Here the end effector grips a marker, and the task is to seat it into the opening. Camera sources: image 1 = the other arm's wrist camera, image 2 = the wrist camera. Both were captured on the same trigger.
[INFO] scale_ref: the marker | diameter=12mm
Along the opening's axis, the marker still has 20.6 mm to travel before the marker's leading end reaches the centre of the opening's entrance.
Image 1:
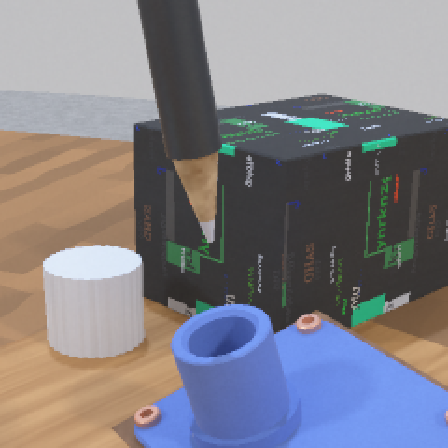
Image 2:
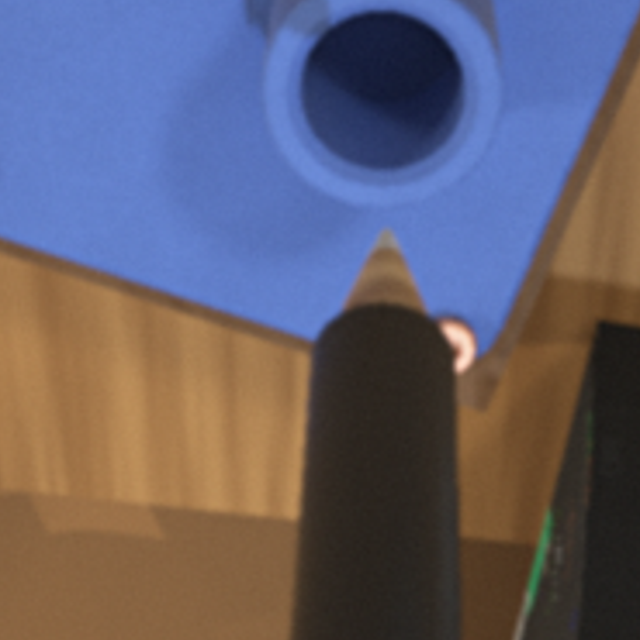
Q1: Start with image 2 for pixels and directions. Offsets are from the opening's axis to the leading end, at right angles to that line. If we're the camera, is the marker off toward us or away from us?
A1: away from us
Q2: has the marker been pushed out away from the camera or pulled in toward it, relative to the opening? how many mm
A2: pushed out away from the camera, 5.6 mm
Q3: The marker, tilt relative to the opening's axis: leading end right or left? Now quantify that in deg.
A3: 0 degrees
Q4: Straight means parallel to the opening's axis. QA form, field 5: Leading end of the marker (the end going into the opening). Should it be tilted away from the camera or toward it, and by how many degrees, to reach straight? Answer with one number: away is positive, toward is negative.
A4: 7°
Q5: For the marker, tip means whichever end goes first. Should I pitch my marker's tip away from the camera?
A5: Yes.
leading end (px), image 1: (210, 241)
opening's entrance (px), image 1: (220, 332)
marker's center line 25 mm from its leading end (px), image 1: (191, 132)
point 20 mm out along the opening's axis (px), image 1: (197, 256)
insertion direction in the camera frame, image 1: [0.24, 0.80, 0.54]
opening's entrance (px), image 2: (382, 96)
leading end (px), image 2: (386, 234)
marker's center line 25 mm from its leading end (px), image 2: (382, 392)
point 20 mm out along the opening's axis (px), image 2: (381, 173)
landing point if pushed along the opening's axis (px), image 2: (387, 151)
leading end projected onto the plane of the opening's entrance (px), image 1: (233, 318)
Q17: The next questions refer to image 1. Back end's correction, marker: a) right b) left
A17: b
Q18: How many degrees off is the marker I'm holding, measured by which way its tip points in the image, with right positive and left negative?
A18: -6°
